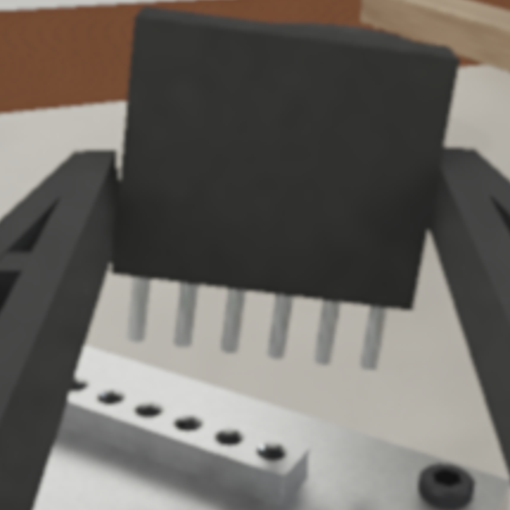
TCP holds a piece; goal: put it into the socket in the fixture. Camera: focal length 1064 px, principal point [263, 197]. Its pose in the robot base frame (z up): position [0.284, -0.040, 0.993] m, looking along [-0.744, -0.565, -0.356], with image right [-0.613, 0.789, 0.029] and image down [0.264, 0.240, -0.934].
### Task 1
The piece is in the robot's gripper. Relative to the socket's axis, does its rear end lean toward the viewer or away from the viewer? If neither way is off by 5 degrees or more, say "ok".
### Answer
ok

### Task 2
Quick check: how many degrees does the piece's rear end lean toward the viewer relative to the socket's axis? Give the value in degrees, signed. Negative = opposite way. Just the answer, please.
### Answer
-3

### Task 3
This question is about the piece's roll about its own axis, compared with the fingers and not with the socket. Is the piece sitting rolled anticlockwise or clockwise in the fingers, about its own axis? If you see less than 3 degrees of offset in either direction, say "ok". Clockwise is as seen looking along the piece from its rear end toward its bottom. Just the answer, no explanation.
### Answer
ok

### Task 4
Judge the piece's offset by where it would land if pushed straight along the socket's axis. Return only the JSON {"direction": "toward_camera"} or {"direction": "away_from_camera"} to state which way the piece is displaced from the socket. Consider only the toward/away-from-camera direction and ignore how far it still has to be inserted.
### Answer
{"direction": "away_from_camera"}

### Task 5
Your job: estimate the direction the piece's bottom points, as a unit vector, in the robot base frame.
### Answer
[0.10, -0.05, -0.99]

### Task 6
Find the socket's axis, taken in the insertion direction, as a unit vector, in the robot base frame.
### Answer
[0.00, 0.00, -1.00]

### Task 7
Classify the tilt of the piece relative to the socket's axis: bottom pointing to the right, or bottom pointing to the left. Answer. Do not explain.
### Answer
left

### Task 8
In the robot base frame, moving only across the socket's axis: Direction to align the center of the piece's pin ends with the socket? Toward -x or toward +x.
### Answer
+x

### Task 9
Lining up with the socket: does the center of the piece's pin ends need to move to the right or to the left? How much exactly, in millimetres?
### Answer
9.0 mm left

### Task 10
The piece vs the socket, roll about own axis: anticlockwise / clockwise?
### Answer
anticlockwise
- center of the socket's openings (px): [168, 416]
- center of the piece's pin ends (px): [252, 352]
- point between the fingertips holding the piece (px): [274, 188]
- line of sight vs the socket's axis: 57 degrees
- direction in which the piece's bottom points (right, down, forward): [-0.13, 0.94, 0.30]

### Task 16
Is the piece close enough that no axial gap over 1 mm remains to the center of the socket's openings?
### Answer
no
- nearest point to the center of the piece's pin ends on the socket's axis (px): [168, 361]
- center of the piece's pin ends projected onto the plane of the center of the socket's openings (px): [250, 406]
